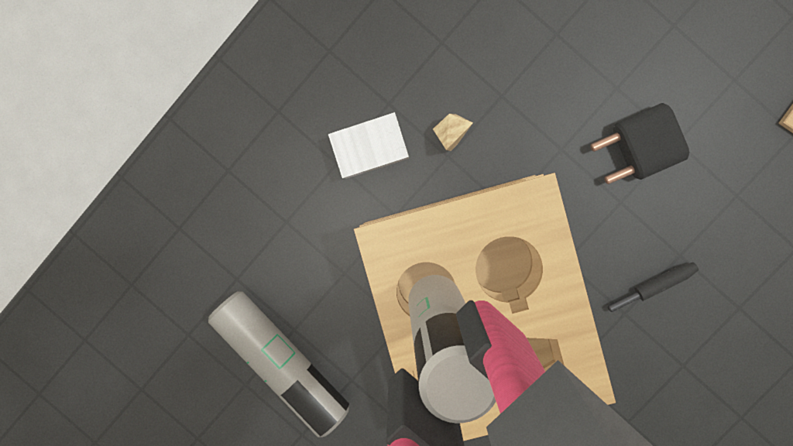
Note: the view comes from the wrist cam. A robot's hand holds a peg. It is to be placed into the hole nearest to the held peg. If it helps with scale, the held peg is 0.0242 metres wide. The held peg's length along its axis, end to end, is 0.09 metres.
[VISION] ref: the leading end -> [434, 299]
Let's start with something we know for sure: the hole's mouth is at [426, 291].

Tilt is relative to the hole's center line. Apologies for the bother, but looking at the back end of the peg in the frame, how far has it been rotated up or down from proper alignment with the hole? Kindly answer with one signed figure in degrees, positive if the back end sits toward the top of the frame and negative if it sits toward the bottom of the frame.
-4.4°
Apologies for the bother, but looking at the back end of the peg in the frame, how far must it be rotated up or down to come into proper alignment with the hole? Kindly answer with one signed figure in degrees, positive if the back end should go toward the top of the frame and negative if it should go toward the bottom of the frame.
+4.4°
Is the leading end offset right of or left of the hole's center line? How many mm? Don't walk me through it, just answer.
right, 3.6 mm
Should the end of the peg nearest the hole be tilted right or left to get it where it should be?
right
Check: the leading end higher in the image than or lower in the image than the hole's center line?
lower
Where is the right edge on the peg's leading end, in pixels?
[456, 299]
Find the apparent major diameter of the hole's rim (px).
60 px
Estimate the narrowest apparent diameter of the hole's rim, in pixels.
59 px
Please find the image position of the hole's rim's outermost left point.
[396, 291]
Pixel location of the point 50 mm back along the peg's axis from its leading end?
[446, 338]
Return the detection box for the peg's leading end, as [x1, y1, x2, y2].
[412, 278, 456, 320]
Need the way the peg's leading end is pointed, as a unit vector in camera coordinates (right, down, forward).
[-0.01, -0.14, 0.99]
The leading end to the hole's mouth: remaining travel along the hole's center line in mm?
Can't tell exactly when looking along the axis: roughly 0 to 27 mm. A side view would settle it.
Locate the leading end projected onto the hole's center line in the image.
[426, 295]
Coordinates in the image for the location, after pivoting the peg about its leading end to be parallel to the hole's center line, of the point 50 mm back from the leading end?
[438, 328]
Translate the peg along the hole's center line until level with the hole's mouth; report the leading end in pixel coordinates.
[433, 295]
